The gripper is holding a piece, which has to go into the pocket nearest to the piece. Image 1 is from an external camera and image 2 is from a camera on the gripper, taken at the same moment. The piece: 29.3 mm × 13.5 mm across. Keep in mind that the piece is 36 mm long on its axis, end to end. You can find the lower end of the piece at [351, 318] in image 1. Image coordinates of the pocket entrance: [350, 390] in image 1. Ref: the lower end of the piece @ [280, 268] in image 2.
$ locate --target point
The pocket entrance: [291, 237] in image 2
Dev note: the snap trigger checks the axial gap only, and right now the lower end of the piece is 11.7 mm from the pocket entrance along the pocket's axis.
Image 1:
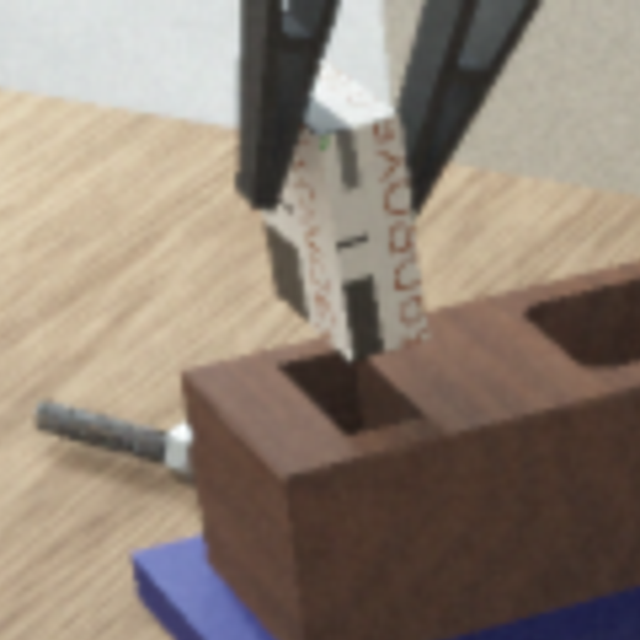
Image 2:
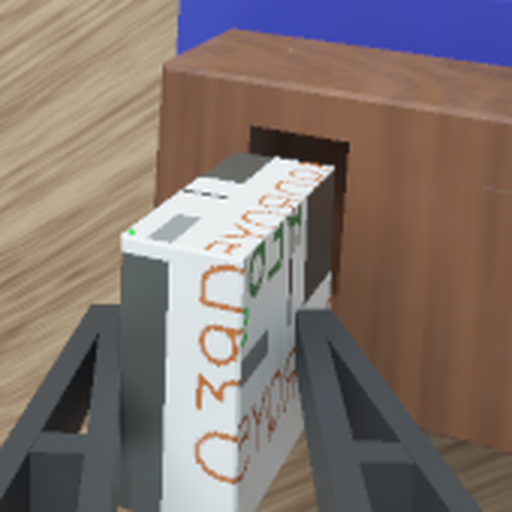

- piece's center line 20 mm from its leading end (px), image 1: [333, 195]
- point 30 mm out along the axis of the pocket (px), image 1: [329, 207]
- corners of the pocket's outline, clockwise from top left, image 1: [274, 365], [353, 345], [427, 416], [346, 437]
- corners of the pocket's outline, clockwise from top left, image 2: [250, 125], [349, 142], [333, 352], [236, 328]
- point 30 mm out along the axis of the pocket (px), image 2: [226, 320]
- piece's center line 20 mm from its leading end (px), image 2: [228, 327]
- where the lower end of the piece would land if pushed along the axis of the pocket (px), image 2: [302, 239]
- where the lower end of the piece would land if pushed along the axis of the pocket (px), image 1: [359, 388]
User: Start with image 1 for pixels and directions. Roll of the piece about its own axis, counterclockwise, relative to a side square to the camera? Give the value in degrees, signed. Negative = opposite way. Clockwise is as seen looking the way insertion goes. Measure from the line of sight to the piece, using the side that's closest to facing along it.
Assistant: 22
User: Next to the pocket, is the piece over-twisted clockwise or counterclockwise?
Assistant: counterclockwise
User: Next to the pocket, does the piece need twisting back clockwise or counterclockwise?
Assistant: clockwise
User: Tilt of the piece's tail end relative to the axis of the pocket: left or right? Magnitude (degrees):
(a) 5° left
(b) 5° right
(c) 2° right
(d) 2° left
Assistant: d
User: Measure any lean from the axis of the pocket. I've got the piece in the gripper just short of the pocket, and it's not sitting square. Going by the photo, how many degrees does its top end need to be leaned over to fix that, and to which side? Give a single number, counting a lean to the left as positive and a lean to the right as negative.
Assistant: -2°
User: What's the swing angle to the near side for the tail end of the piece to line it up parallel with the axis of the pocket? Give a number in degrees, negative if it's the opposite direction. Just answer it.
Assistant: -1
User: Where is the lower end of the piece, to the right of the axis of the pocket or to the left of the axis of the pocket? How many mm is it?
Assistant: right, 1 mm
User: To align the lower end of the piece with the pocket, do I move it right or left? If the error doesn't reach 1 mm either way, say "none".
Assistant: left
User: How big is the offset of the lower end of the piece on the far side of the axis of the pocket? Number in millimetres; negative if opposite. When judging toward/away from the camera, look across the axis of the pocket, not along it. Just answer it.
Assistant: 1
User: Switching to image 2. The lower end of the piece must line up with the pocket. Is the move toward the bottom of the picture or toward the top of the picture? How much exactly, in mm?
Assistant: 0 mm
